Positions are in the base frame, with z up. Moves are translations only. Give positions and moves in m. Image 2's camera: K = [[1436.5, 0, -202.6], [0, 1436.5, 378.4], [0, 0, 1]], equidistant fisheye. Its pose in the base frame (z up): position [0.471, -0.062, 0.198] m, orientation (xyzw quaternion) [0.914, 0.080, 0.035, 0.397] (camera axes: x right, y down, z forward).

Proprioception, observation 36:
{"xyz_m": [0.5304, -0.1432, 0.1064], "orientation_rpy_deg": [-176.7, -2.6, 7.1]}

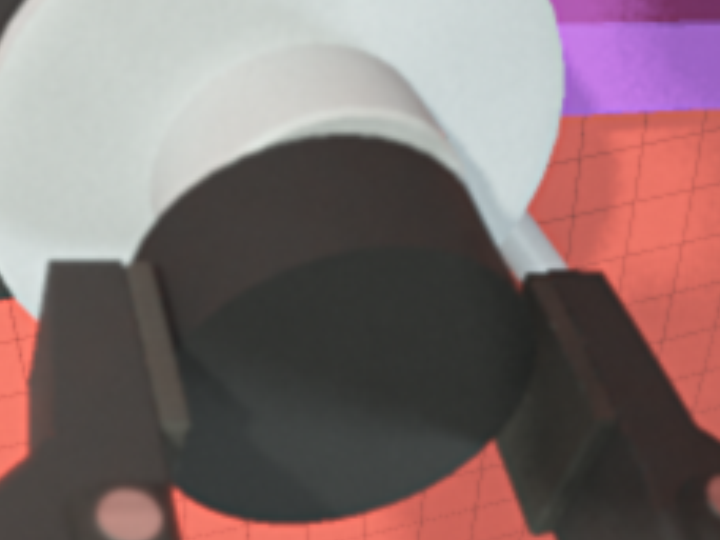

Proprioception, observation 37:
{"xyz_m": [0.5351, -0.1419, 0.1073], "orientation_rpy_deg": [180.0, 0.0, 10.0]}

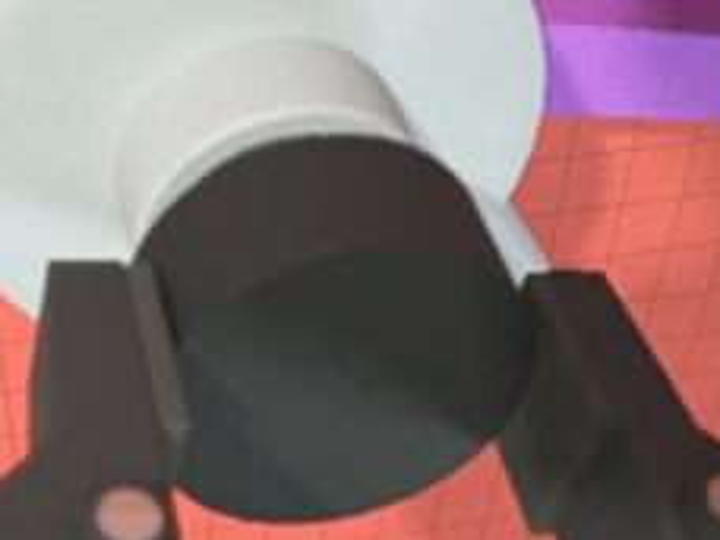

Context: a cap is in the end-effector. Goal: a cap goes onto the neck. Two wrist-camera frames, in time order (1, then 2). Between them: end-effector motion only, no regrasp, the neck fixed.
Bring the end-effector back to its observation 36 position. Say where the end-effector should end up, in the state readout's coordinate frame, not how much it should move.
[0.5304, -0.1432, 0.1064]
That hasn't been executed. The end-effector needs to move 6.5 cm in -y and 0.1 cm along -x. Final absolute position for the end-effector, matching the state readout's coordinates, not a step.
[0.5341, -0.2069, 0.1073]
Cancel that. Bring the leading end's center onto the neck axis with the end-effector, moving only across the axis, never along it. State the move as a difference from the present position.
[-0.0003, 0.0002, 0.0000]
